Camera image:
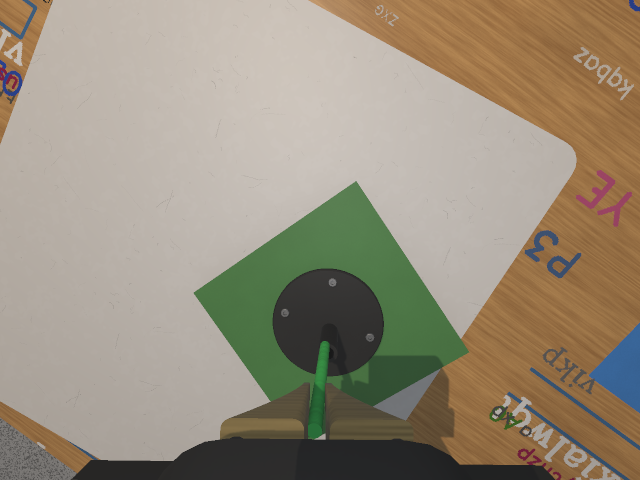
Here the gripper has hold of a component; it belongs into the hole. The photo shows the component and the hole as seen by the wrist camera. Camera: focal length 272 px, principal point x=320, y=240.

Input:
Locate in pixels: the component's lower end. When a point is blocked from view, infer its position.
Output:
x=325, y=345

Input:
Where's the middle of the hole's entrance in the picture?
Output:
x=327, y=353

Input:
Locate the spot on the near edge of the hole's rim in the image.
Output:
x=328, y=347

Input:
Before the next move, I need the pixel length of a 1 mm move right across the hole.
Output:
1.8

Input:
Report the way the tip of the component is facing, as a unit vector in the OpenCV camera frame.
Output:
[0.08, -0.08, 0.99]

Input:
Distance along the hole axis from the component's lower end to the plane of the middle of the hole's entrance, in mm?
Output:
0.2 mm

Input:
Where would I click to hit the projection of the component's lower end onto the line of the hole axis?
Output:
x=327, y=353

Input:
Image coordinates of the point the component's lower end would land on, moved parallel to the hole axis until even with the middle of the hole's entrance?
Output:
x=325, y=345

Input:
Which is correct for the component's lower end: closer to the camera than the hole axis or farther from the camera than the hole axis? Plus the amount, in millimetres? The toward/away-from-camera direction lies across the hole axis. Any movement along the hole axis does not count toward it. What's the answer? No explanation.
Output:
4.3 mm closer

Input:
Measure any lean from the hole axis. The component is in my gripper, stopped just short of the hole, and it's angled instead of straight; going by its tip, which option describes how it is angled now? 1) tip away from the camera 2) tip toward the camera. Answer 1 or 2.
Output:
1

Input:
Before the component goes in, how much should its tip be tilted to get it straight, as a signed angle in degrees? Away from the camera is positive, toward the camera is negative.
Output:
-2°

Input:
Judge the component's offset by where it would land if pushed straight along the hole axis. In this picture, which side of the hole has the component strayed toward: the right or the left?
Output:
It has strayed toward the left.

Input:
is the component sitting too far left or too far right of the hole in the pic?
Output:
too far left
